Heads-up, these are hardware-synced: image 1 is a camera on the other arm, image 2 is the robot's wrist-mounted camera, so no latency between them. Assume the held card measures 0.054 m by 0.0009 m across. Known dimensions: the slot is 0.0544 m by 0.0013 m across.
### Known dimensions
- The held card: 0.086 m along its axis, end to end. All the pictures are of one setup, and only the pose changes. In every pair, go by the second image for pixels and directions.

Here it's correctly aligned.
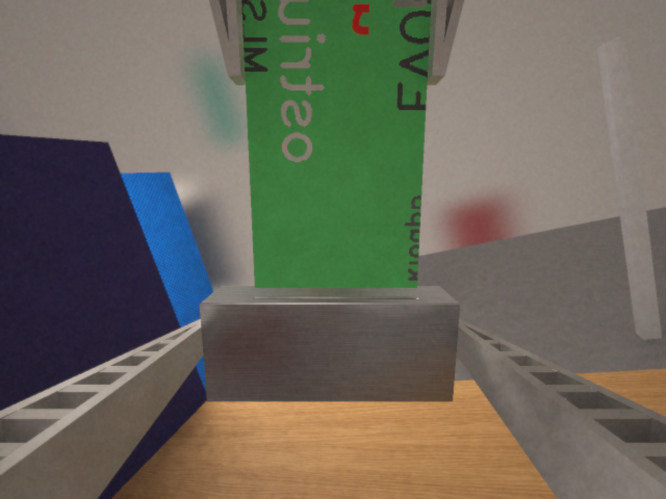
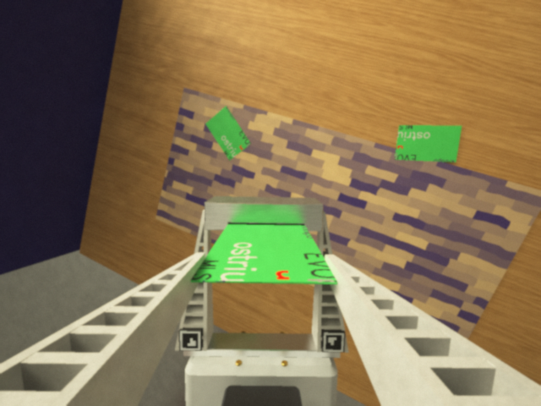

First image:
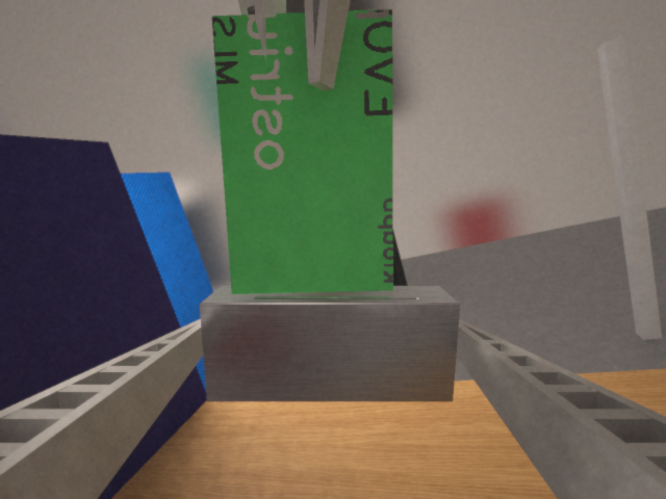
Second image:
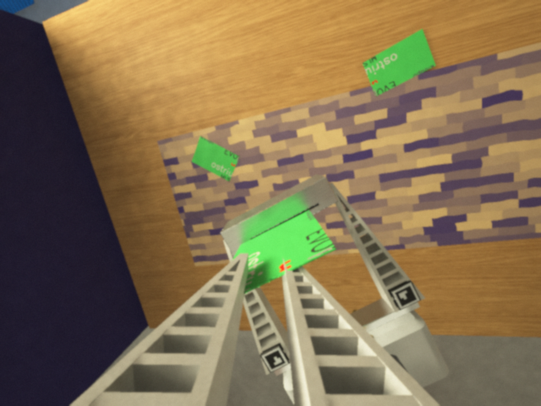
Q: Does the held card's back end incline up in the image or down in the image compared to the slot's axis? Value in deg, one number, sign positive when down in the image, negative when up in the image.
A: -2

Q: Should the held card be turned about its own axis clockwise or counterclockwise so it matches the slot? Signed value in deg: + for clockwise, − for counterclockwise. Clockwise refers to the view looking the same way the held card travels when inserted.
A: -1

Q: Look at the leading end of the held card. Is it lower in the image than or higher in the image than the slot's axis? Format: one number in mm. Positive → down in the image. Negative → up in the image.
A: 3.7
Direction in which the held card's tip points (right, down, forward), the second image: [0.04, -0.13, 0.99]
